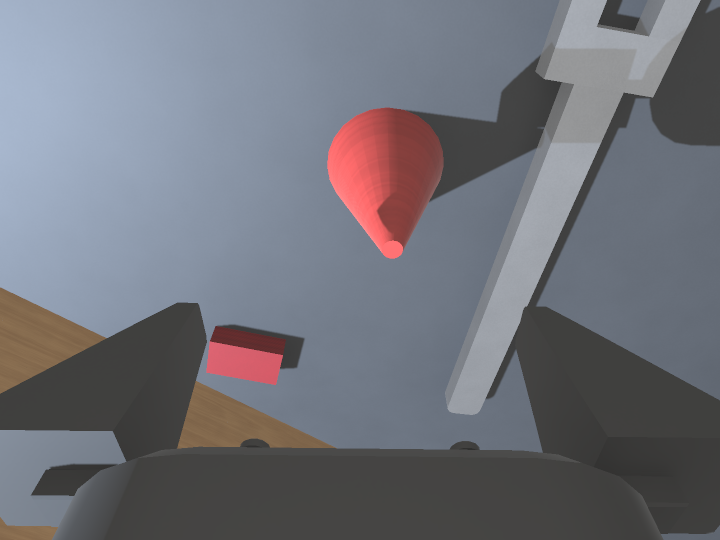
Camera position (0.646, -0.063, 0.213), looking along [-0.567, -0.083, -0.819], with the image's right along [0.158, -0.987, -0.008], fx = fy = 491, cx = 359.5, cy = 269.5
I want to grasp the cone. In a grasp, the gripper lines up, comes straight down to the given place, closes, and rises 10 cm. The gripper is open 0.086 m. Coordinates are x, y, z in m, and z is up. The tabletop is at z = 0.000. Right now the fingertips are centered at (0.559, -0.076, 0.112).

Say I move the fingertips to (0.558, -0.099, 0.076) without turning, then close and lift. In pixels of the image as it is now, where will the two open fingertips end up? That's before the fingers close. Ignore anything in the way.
(300, 260) and (556, 263)

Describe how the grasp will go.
The fingers miss it, and close on air.
